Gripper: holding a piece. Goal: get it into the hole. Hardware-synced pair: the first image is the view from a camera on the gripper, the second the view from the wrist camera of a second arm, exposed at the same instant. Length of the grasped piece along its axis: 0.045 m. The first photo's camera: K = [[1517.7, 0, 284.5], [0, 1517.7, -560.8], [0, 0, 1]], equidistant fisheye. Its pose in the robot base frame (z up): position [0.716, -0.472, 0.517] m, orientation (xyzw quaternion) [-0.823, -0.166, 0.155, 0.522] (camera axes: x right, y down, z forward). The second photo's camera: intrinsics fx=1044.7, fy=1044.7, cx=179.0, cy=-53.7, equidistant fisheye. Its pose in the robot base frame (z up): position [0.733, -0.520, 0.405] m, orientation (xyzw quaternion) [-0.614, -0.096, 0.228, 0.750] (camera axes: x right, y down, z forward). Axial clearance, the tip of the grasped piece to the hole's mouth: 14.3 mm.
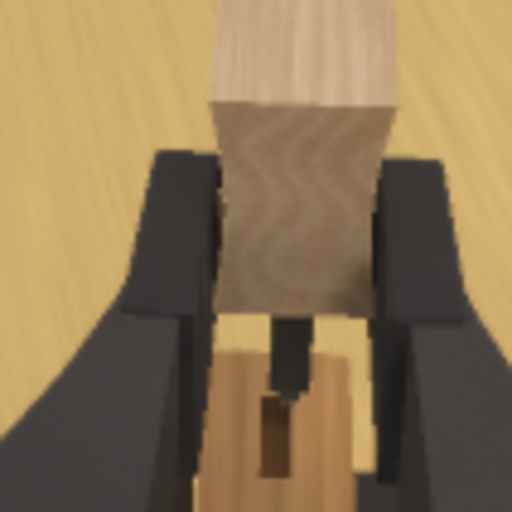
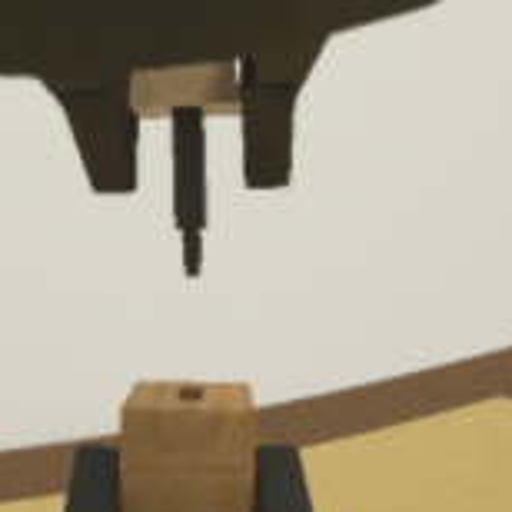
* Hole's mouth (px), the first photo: (276, 436)
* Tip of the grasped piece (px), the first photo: (289, 373)
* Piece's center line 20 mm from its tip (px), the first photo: (295, 243)
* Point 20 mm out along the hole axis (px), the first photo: (290, 326)
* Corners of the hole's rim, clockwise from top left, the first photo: (261, 395), (292, 396), (292, 478), (259, 477)
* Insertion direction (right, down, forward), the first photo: [-0.06, 0.93, 0.37]
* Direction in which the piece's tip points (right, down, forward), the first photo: [-0.02, 0.93, 0.37]
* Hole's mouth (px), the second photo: (189, 394)
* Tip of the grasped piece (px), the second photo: (193, 276)
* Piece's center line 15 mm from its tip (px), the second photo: (189, 150)
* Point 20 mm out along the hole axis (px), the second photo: (191, 228)
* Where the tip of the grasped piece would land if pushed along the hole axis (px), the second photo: (192, 396)
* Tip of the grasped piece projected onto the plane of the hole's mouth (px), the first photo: (279, 449)
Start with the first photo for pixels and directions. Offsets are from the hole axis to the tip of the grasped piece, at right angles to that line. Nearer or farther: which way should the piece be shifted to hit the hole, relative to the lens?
Farther
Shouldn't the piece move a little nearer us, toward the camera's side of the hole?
No
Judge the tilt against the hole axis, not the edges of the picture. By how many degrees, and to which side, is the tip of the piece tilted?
2.2° to the right
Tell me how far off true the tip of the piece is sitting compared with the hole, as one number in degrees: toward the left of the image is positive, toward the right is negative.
-2.2°
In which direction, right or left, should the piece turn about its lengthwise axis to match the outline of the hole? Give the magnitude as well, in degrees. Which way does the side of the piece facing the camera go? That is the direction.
1.4° right
